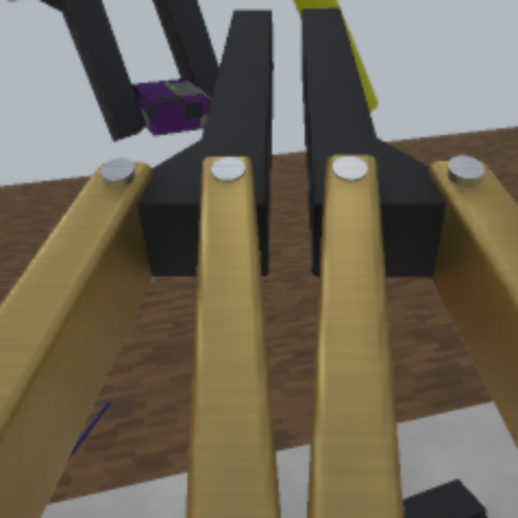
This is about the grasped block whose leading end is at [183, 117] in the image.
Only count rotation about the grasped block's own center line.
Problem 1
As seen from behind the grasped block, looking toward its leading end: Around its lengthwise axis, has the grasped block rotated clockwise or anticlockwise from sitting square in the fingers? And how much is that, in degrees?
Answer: 11 deg anticlockwise

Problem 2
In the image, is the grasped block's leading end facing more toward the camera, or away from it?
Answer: toward

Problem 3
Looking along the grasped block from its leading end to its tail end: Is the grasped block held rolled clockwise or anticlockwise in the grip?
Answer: clockwise

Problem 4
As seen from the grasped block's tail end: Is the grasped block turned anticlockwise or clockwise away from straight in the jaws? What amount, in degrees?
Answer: 11 deg anticlockwise
